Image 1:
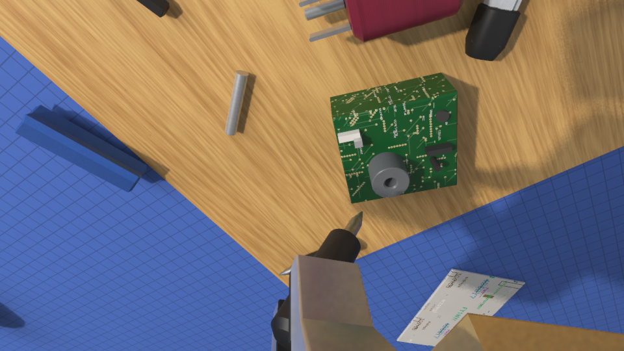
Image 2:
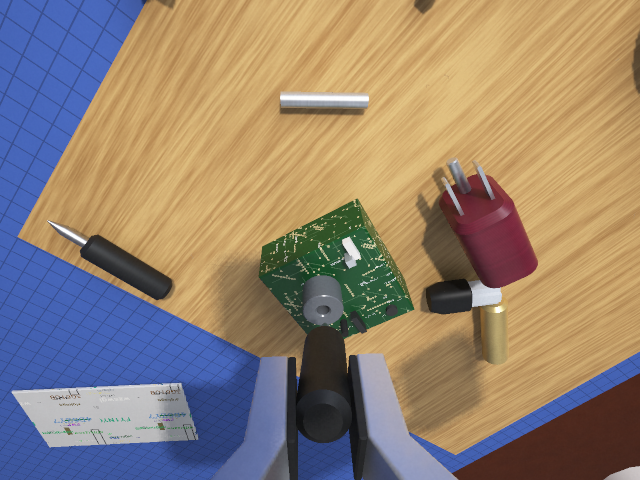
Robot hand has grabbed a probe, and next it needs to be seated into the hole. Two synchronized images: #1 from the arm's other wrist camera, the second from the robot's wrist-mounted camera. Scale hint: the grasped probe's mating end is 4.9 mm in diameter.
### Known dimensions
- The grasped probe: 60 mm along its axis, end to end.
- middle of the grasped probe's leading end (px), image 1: (362, 211)
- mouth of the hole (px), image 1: (390, 183)
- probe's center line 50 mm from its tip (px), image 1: (303, 311)
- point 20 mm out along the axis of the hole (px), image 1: (400, 213)
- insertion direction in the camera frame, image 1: [0.00, -0.59, 0.81]
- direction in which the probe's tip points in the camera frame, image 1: [0.44, -0.48, 0.76]
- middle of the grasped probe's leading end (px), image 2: (325, 323)
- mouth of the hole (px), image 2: (323, 311)
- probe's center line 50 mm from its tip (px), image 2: (323, 397)
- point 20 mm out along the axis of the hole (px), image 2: (325, 348)
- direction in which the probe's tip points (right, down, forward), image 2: [0.02, -0.14, 0.99]
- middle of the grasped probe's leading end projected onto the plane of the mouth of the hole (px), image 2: (321, 280)
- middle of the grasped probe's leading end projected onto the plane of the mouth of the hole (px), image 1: (355, 176)
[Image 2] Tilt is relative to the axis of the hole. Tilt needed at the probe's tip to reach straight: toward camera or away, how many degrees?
Toward, 26°
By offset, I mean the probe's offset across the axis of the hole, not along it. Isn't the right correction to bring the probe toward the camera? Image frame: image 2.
No
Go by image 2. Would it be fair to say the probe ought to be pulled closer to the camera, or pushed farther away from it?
pushed
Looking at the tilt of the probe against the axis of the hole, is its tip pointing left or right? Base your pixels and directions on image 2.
right
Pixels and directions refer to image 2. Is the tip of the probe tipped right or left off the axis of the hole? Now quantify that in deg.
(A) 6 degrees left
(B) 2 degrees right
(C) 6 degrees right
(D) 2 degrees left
B
